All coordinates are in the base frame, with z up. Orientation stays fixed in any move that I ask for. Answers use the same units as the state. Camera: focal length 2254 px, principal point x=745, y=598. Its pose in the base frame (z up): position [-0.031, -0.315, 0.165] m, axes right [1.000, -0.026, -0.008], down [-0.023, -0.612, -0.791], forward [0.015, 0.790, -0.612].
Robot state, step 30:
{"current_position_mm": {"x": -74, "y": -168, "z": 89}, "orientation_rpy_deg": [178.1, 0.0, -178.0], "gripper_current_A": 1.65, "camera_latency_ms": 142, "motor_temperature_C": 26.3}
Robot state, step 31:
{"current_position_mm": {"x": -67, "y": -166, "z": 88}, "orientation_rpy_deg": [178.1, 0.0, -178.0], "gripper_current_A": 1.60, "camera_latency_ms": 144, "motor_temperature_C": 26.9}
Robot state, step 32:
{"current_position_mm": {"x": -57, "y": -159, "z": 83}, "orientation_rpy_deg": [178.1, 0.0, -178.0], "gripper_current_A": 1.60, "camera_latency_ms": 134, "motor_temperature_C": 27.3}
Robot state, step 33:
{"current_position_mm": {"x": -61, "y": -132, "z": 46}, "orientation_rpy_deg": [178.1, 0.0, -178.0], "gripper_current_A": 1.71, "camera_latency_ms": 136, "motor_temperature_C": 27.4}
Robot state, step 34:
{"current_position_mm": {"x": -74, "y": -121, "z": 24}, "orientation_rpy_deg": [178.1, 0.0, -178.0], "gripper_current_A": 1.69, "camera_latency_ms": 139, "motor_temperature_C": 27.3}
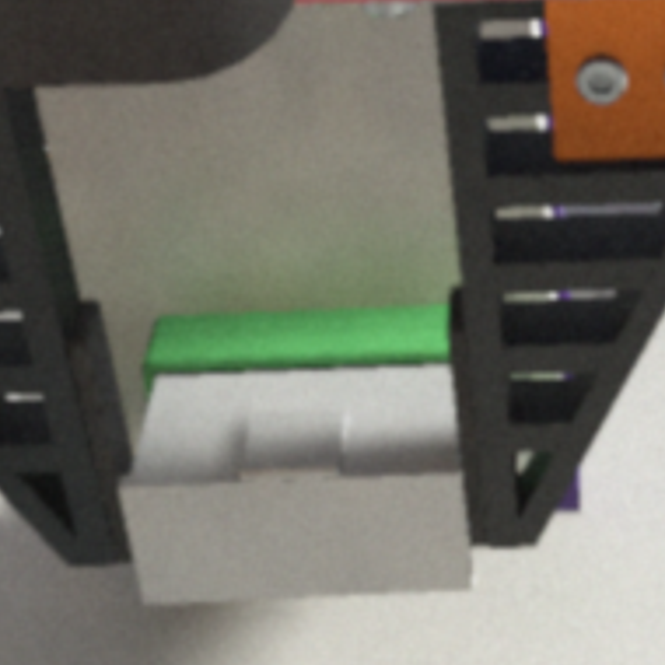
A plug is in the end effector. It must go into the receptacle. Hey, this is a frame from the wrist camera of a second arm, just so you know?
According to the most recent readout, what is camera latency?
139 ms

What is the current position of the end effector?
{"x": -74, "y": -121, "z": 24}

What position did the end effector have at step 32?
{"x": -57, "y": -159, "z": 83}

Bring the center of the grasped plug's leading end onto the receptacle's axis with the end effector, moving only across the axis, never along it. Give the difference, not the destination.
{"x": 0, "y": 0, "z": 0}
